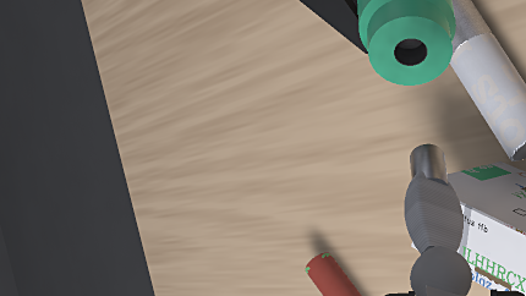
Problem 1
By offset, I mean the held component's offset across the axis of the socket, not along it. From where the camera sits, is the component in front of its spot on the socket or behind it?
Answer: behind
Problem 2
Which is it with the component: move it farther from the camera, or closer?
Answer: Move it closer to the camera, 1 mm.
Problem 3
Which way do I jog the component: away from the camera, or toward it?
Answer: toward
